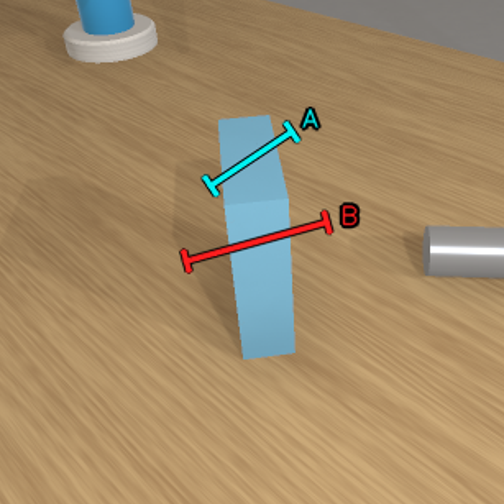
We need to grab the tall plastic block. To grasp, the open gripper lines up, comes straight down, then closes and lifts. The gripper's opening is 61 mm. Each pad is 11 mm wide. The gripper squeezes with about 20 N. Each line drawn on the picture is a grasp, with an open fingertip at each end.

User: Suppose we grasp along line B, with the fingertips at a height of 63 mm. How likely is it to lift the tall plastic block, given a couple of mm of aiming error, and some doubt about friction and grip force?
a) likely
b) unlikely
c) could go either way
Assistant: a
